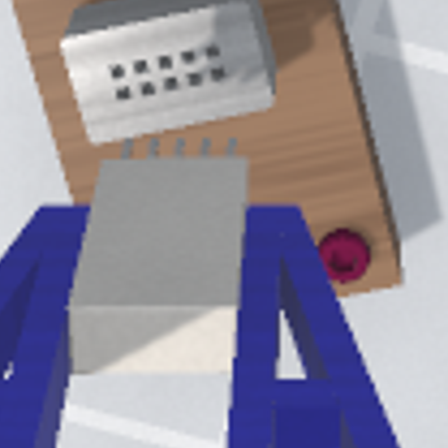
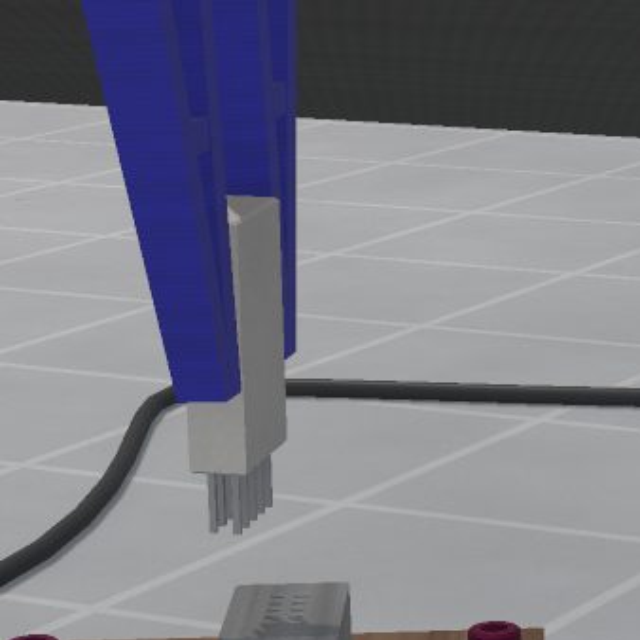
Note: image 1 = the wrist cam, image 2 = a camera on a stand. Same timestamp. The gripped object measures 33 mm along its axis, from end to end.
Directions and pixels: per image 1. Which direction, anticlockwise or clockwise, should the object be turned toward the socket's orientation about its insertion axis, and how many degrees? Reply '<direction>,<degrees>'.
anticlockwise,13

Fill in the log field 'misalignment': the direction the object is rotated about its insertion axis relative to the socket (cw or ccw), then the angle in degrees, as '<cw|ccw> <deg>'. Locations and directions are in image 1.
cw 13

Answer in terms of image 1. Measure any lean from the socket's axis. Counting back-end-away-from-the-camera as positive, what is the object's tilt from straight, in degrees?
-2 degrees

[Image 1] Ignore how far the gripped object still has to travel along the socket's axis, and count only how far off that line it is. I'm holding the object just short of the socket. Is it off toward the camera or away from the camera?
It's off away from the camera.

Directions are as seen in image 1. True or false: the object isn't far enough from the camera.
False

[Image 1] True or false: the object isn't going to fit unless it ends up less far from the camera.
True

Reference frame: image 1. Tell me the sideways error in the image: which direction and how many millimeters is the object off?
Right, 3 mm

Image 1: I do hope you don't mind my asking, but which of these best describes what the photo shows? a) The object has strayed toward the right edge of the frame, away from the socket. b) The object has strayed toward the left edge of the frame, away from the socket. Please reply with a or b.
a
